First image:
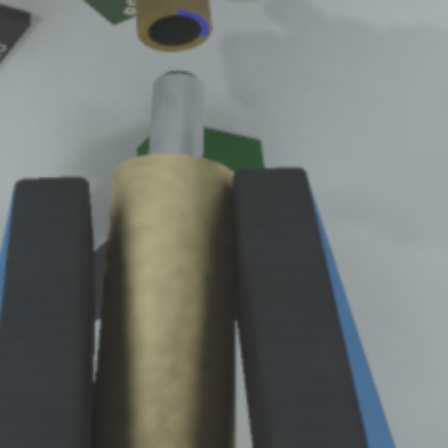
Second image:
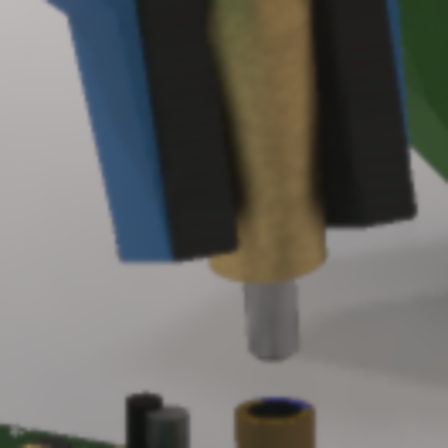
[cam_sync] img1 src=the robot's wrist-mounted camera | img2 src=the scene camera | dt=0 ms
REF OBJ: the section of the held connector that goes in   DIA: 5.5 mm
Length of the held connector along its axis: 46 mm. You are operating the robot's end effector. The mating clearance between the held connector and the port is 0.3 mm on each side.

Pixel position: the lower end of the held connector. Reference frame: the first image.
[179, 78]

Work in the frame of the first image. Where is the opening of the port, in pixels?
[174, 30]

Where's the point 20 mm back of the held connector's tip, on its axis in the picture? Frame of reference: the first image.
[170, 272]

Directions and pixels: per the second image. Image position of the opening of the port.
[274, 410]

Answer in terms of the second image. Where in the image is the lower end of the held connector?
[274, 353]

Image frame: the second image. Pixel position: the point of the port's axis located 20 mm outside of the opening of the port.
[272, 227]

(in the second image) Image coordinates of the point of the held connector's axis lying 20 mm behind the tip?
[261, 178]

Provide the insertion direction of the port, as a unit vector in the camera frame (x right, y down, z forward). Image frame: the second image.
[0.01, 0.97, 0.24]

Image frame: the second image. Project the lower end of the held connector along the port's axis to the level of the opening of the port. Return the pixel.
[275, 410]

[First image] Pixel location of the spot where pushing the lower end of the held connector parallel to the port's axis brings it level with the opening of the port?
[175, 30]

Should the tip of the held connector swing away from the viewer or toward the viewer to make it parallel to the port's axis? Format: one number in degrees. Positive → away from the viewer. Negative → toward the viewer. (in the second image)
-8

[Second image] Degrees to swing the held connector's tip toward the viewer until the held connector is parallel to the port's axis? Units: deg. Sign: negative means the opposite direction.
8

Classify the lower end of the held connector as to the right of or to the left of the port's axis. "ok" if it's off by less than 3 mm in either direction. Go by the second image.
ok

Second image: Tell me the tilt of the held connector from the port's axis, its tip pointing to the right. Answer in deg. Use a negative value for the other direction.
3

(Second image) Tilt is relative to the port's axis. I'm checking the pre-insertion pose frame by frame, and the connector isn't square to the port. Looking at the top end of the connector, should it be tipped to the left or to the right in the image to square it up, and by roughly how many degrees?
To the right, about 3°
